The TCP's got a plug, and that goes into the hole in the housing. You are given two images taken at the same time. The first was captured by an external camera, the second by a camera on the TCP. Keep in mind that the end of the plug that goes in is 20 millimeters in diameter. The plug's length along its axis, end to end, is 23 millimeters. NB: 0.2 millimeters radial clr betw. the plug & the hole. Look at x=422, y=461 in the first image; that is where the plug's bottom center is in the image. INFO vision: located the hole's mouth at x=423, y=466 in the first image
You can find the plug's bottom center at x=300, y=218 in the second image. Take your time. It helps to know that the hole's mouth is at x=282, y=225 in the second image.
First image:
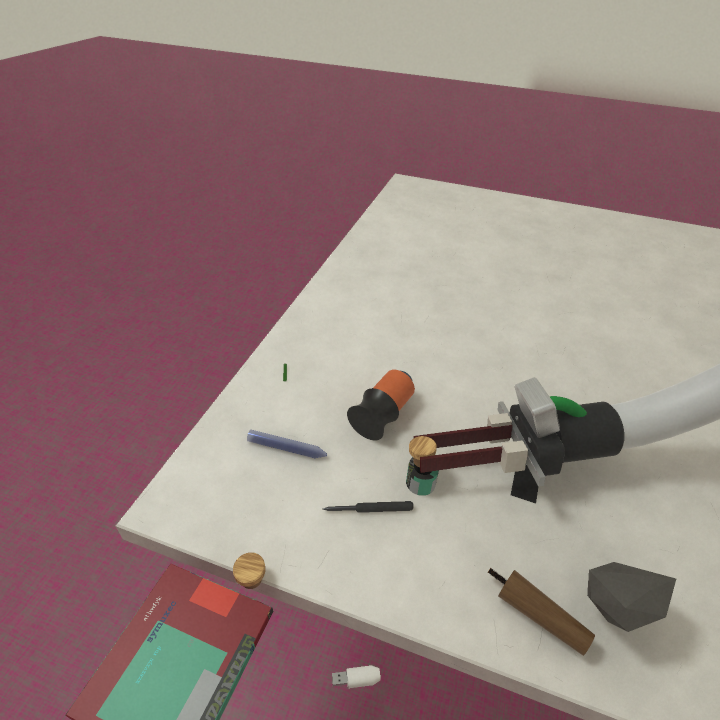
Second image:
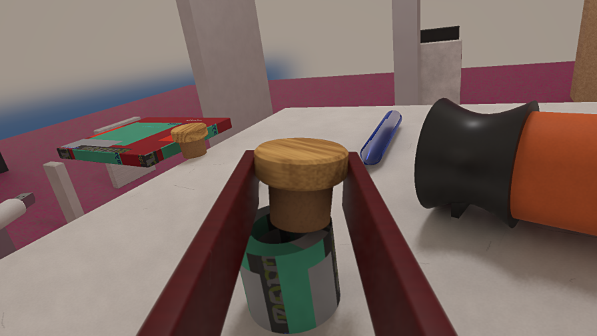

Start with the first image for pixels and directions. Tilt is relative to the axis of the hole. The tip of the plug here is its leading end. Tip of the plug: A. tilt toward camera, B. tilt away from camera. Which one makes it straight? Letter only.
B
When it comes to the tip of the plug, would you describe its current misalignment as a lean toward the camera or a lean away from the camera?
Toward
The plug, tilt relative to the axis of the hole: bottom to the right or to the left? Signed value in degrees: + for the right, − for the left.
7.0
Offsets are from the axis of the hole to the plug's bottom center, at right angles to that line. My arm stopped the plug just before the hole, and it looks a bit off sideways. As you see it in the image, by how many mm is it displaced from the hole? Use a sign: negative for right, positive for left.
+2.4 mm
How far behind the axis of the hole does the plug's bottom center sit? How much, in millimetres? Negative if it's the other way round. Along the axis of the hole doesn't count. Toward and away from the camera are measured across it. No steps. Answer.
5.6
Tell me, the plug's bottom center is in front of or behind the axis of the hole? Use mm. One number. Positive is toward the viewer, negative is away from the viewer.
-5.6
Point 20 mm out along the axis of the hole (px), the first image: x=426, y=454
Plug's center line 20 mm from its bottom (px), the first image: x=422, y=447
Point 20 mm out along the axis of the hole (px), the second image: x=272, y=168
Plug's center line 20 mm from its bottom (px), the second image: x=301, y=157
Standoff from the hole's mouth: 1.7 mm
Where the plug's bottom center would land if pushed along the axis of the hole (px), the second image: x=300, y=223
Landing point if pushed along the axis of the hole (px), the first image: x=422, y=462
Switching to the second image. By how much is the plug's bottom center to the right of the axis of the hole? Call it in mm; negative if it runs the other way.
6.1
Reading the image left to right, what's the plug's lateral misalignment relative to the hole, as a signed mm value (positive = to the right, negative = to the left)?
+6.1 mm
